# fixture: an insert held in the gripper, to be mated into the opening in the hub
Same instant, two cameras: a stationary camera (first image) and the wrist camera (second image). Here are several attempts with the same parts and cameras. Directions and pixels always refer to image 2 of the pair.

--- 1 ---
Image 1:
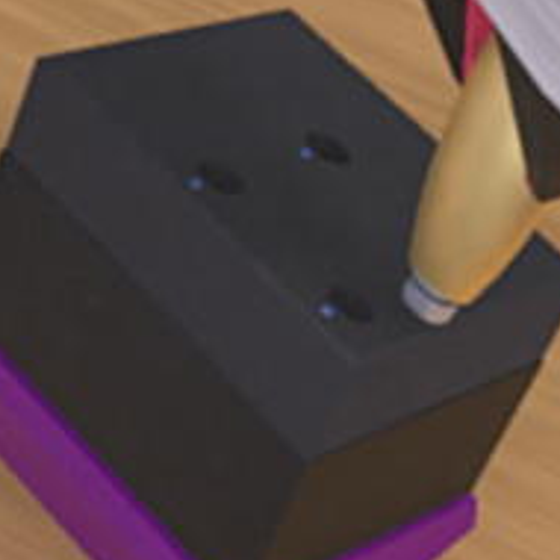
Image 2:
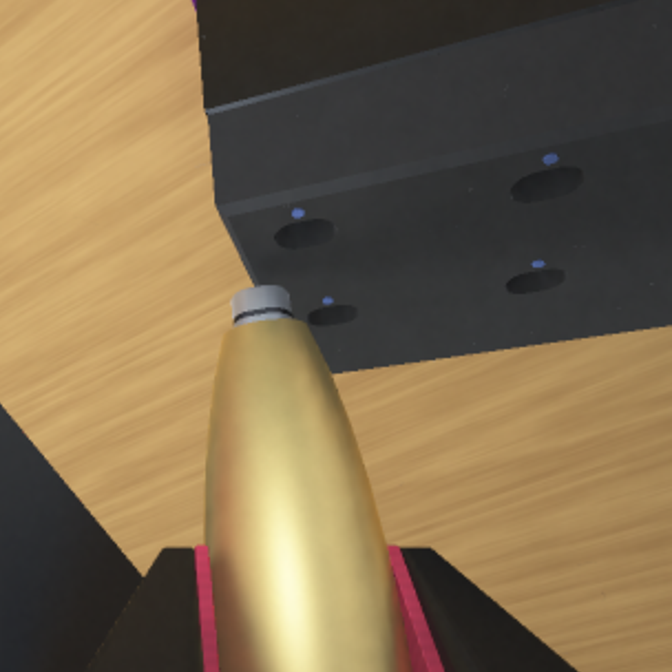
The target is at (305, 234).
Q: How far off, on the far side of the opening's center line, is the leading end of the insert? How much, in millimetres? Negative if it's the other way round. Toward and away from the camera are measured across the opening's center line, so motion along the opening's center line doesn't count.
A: +8.1
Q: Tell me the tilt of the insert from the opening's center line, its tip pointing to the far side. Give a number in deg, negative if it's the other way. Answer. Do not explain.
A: 0
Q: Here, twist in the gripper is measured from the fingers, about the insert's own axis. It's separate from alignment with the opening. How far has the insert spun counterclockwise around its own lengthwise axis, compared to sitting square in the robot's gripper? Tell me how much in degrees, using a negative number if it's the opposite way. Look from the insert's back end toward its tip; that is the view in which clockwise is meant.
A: +22
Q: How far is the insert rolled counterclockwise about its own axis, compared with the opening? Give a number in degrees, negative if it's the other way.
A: +1

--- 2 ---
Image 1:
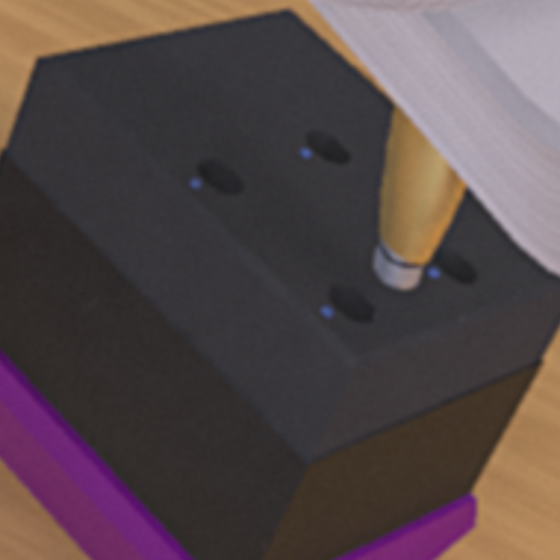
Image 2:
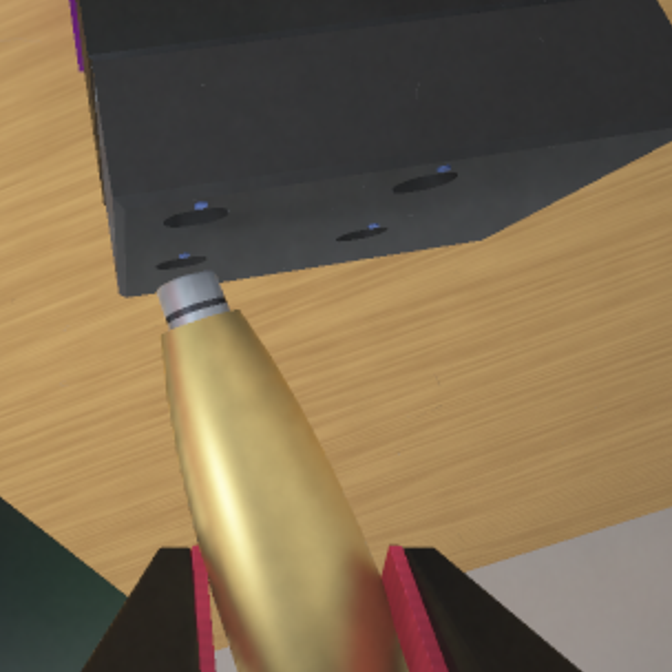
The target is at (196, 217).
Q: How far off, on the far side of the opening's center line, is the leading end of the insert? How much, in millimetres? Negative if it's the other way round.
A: +4.0
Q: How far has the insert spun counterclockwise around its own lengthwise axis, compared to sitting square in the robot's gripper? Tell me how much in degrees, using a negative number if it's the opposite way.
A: -29
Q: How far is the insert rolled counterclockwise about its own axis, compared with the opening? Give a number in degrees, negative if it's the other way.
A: -28

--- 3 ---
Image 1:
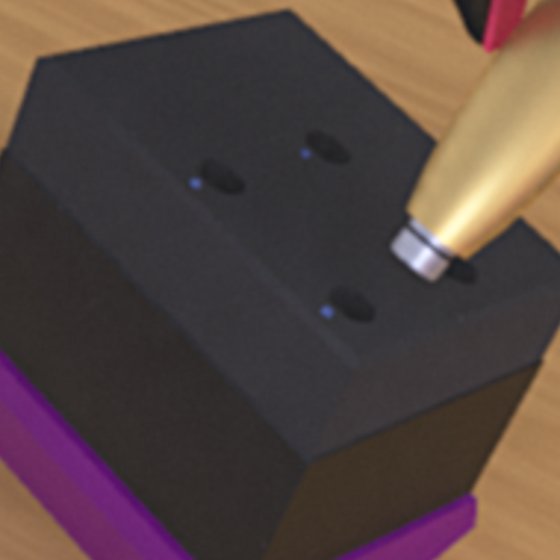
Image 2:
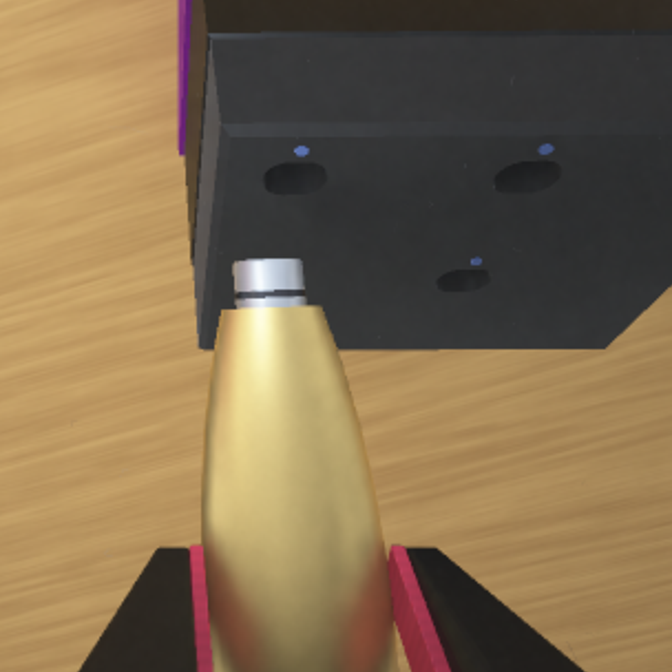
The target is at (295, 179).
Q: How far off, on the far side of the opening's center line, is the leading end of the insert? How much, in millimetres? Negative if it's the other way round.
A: +1.0
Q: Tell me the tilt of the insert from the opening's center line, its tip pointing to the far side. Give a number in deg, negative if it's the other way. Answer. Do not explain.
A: -29
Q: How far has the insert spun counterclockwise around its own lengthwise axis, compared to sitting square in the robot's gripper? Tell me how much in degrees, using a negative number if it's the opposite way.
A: -1
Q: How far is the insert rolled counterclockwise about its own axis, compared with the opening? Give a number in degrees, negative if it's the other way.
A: -1

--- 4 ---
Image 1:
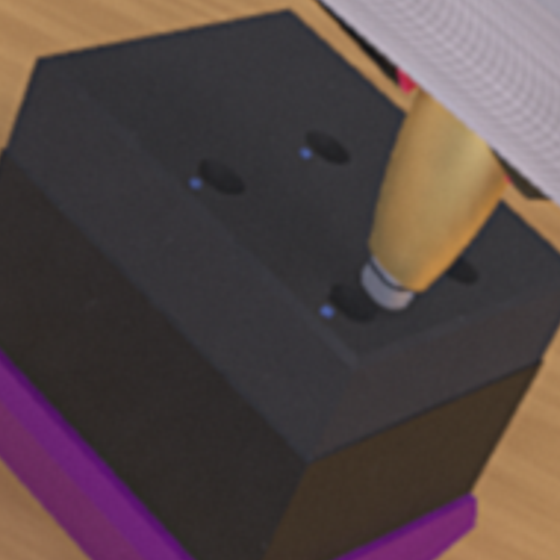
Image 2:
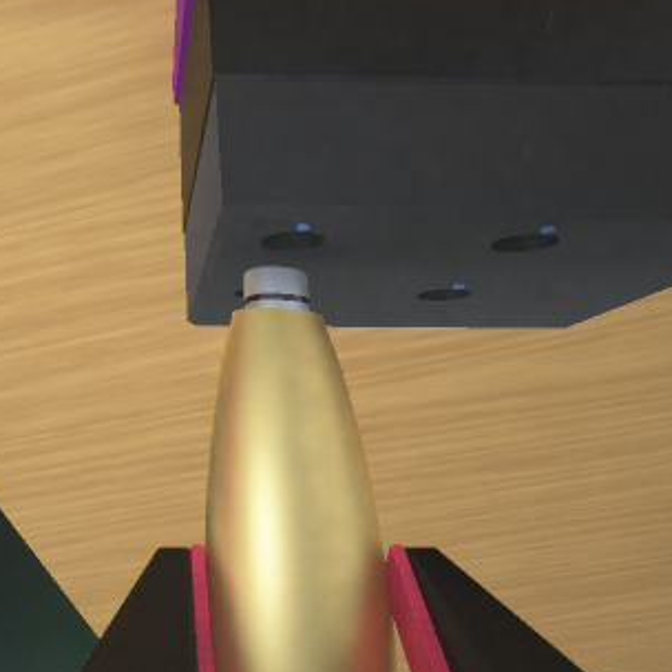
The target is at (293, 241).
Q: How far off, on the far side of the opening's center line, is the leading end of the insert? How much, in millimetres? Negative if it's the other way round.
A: +3.6
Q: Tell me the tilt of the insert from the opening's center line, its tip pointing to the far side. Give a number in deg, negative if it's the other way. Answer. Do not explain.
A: +2
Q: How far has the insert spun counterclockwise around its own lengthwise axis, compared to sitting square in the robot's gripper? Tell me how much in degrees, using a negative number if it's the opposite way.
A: -9
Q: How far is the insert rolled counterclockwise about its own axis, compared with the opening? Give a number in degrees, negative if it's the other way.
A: -8

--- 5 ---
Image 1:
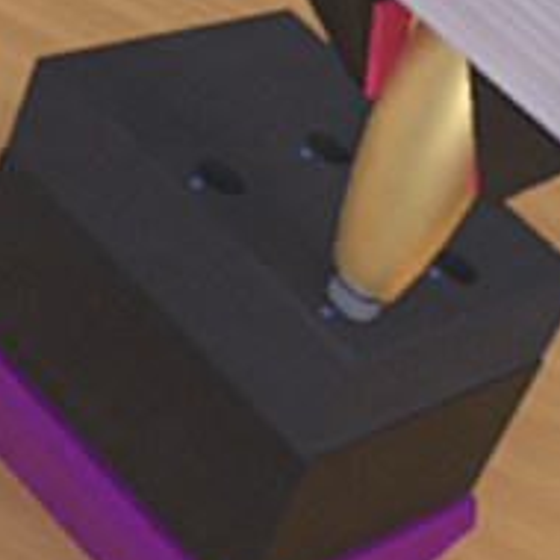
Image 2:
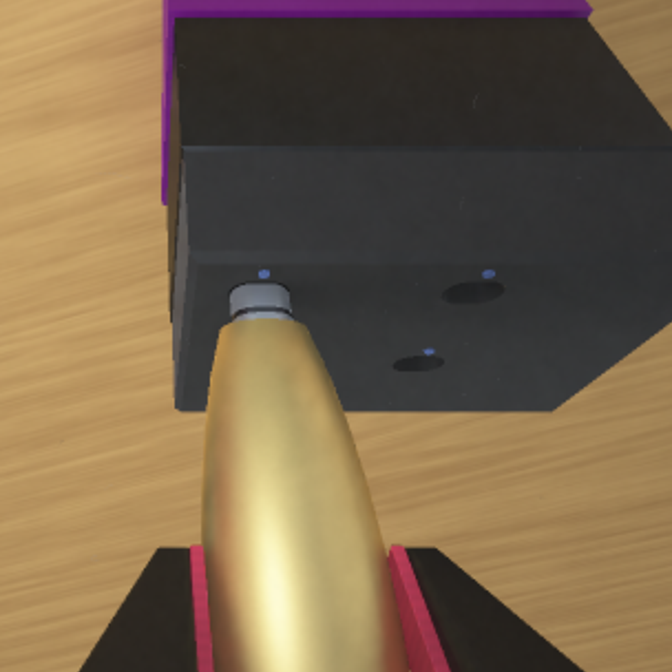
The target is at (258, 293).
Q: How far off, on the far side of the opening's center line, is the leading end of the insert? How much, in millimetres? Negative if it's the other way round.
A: 0.0
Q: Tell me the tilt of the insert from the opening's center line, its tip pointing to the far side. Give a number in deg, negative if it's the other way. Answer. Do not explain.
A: 0
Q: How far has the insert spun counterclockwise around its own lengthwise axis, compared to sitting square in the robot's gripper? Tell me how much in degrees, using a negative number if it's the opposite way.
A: 0
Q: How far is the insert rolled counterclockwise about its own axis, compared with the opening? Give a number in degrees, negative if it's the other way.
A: 0
